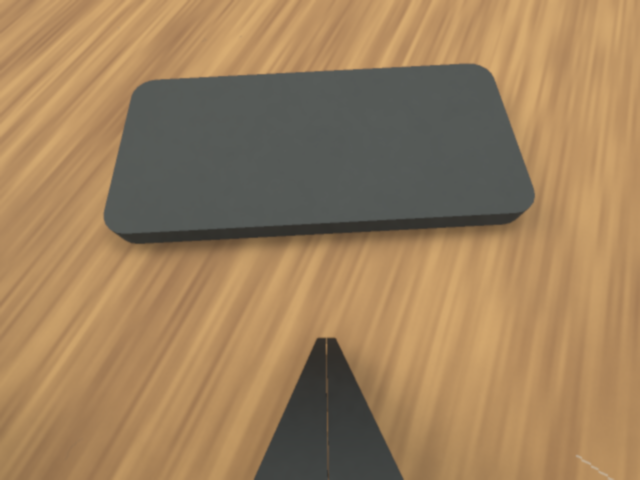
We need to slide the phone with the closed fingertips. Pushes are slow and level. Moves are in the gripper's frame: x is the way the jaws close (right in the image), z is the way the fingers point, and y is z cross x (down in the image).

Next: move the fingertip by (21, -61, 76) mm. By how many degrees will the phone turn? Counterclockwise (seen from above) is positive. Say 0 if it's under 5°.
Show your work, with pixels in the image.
The push goes from (326, 343) to (372, 105).
In the image, it goes mostly up.
The center of mass is at (316, 146).
The push's line passes right of the center of mass.
Pushing up, right of the center of mass, turns it counterclockwise.
Answer: 35
